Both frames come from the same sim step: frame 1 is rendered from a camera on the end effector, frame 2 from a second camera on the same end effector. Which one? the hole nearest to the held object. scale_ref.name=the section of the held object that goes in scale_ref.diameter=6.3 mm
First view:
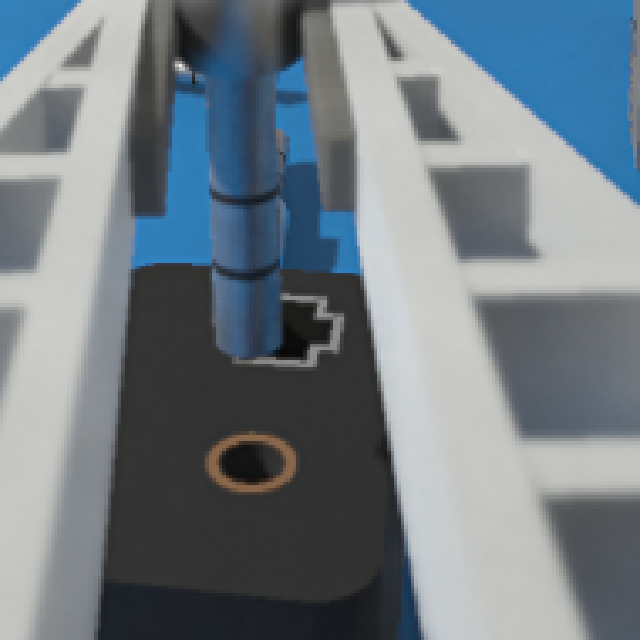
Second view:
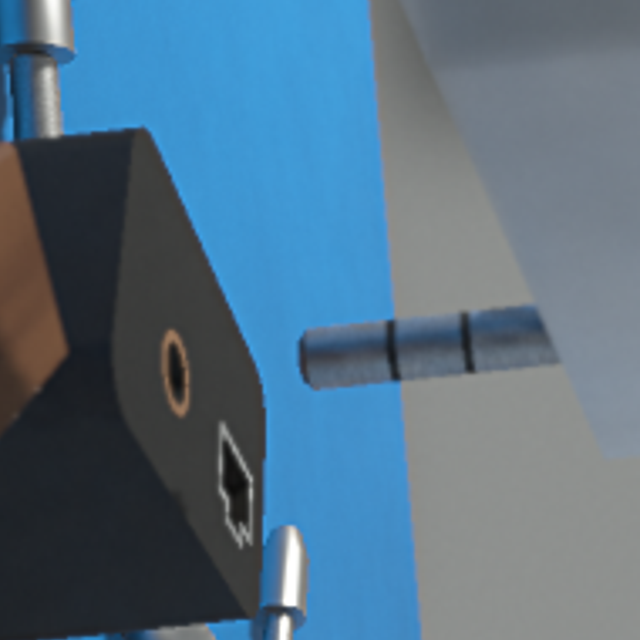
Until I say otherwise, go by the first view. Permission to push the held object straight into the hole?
Yes. It's lined up and straight, so push it straight in.
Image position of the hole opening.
(251, 462)
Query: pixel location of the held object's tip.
(248, 347)
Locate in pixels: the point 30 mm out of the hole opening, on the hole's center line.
(242, 184)
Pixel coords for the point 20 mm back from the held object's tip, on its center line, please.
(242, 155)
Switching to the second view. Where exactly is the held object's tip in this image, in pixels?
(302, 360)
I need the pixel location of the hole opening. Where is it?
(176, 373)
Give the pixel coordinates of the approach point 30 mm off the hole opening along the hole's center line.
(470, 341)
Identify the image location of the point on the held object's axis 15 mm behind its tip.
(449, 344)
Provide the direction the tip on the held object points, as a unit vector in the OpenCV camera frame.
[-0.99, 0.11, -0.02]
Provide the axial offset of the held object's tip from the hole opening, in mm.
12.9
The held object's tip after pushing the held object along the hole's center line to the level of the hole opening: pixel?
(176, 374)
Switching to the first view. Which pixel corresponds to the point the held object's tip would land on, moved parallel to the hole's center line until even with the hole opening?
(252, 462)
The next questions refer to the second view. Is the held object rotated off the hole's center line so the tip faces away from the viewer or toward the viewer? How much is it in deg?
0 degrees
